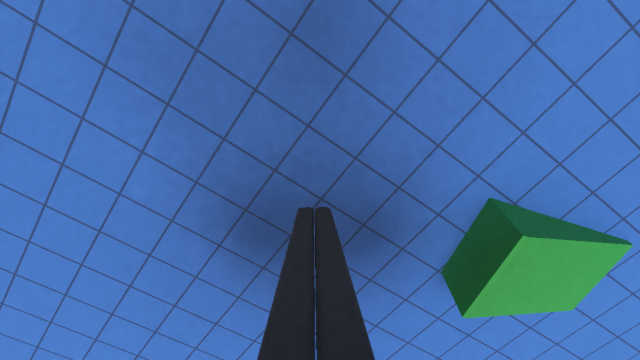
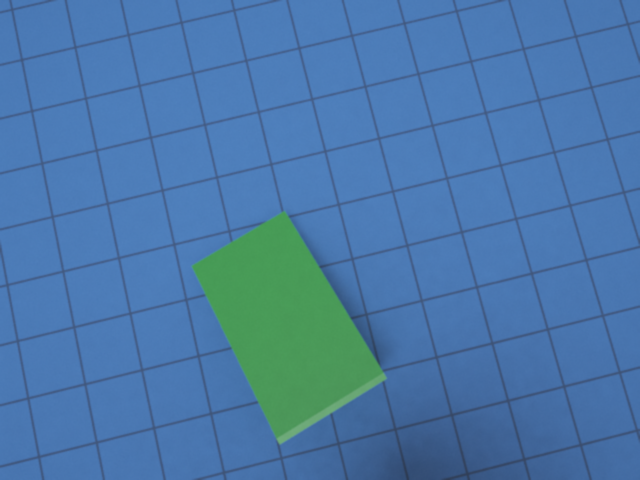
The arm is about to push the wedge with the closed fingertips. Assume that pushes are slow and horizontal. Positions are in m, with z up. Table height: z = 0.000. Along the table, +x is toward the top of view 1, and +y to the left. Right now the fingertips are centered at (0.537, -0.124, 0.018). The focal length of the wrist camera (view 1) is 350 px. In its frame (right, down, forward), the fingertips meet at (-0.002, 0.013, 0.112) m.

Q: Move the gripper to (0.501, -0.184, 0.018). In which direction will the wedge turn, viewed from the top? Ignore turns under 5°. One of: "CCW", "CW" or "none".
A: CCW

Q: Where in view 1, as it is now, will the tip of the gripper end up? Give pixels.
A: (478, 298)

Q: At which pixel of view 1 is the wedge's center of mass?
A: (525, 265)

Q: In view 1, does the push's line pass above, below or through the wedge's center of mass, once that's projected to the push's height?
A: Below it
